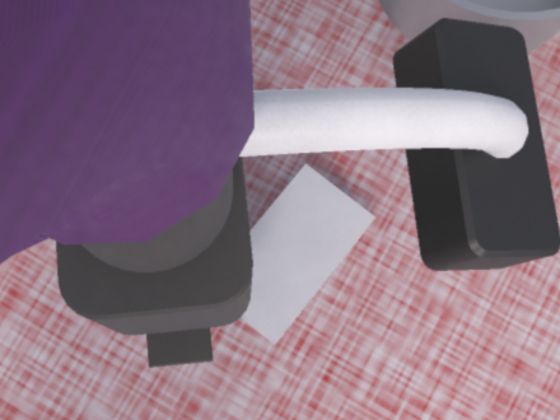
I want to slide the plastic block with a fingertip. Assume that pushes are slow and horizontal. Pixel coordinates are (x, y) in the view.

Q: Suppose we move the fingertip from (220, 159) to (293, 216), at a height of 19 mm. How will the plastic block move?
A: It slides, and turns clockwise by about 20° (seen from above).
